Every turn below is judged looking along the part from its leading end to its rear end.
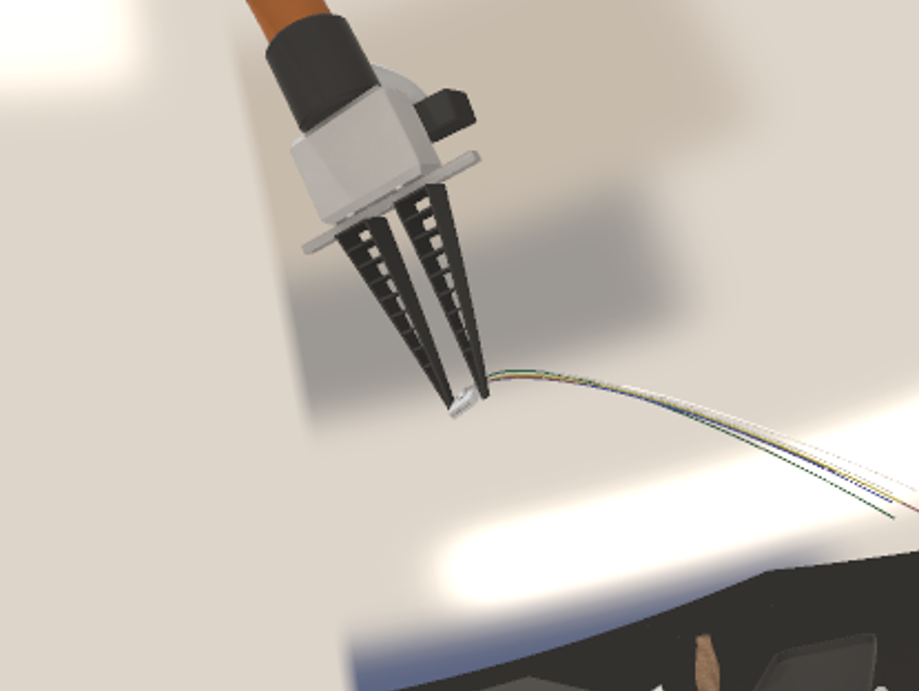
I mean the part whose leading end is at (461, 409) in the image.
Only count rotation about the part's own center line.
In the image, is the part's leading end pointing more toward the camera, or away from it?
toward
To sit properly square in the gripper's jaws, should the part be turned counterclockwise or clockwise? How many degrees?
16° clockwise
